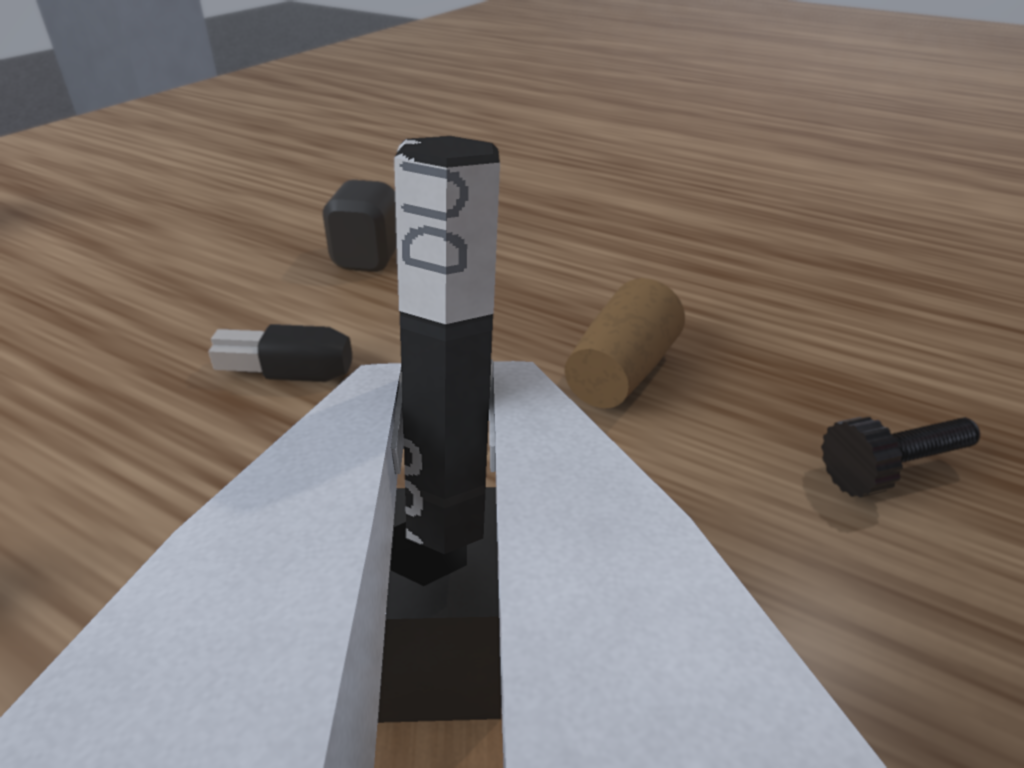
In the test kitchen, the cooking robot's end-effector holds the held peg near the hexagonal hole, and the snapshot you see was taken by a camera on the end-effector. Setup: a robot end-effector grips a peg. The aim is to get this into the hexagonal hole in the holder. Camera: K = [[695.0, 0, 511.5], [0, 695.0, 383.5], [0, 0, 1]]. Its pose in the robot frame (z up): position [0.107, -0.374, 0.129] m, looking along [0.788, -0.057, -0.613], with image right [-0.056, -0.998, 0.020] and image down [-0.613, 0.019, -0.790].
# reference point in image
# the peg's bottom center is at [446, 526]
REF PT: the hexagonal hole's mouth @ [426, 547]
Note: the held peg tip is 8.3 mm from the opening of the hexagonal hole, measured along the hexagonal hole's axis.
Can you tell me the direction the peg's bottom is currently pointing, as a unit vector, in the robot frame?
[-0.12, 0.04, -0.99]

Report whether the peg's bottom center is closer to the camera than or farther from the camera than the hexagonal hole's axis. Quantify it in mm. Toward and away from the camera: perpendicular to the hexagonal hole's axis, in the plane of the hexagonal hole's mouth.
3.1 mm closer

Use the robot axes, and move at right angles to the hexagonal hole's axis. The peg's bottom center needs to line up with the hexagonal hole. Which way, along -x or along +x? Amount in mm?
2.8 mm +x

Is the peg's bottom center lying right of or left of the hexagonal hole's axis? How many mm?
3.4 mm right

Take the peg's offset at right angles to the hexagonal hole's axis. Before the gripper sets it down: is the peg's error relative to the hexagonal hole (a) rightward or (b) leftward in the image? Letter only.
a

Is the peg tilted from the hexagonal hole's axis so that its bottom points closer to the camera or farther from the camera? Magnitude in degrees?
6.6° closer

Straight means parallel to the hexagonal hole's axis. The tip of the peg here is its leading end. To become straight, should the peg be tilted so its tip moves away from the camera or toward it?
It should be tilted so its tip moves away from the camera.

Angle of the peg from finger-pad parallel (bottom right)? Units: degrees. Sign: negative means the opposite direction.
-3.2

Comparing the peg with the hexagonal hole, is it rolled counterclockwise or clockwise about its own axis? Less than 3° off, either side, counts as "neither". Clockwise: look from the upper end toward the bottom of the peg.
neither

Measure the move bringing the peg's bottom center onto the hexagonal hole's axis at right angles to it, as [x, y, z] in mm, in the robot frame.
[2.8, 3.7, 0.0]

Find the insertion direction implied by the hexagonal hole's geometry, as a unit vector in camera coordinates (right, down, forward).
[-0.02, 0.79, 0.61]

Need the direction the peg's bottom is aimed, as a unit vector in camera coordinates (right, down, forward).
[-0.05, 0.86, 0.51]

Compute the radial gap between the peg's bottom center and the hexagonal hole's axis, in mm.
4.6
